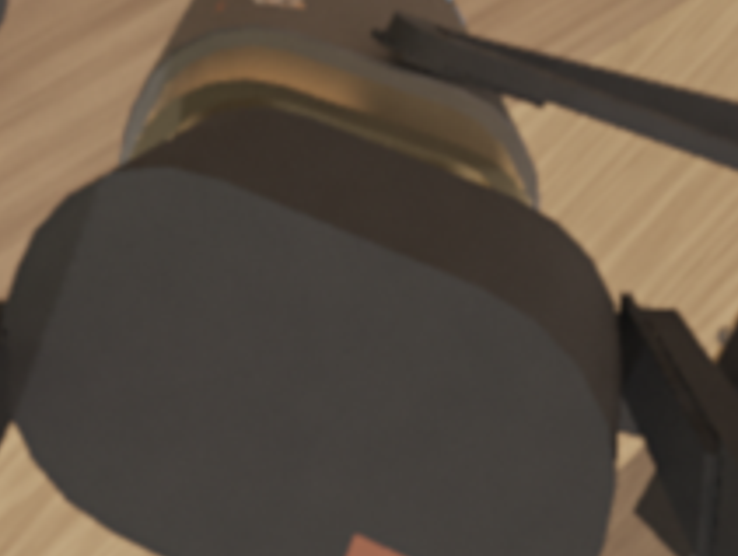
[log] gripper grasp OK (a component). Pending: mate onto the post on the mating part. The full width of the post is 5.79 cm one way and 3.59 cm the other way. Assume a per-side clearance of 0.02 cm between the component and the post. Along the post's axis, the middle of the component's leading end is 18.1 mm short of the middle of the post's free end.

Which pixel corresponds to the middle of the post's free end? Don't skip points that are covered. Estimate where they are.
(329, 235)
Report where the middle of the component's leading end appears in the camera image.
(359, 303)
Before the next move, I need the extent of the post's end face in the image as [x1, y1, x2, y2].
[117, 78, 539, 384]
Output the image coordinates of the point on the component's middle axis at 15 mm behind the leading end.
(325, 354)
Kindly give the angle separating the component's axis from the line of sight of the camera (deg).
25
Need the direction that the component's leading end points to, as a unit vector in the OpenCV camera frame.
[0.28, -0.10, 0.96]
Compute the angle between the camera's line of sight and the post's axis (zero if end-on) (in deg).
24
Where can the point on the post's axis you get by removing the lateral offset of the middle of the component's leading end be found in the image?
(329, 298)
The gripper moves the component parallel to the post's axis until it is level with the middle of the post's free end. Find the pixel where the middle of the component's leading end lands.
(355, 240)
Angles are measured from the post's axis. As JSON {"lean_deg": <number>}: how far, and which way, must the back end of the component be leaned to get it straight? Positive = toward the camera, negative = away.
{"lean_deg": -6}
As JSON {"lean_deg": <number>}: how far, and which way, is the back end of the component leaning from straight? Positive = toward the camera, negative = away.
{"lean_deg": 6}
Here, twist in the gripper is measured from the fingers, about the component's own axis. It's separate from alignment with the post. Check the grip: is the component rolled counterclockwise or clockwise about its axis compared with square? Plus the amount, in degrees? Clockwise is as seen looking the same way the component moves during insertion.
17° clockwise
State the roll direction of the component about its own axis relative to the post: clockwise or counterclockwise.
counterclockwise
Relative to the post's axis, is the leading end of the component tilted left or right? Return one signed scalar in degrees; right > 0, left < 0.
15
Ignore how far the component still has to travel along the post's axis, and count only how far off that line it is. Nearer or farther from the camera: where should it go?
nearer
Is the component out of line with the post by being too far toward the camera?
No
